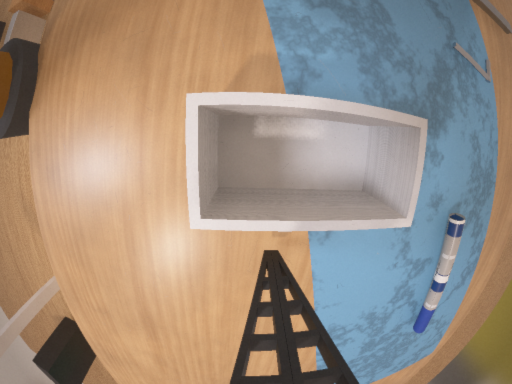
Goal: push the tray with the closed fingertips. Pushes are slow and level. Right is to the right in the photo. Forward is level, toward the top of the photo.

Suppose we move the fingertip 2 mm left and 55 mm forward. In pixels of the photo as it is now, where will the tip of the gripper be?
[269, 151]

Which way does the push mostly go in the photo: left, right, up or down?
up

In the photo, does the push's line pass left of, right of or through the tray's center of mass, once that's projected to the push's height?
Left of it

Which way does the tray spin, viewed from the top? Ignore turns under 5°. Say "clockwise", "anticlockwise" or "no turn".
clockwise
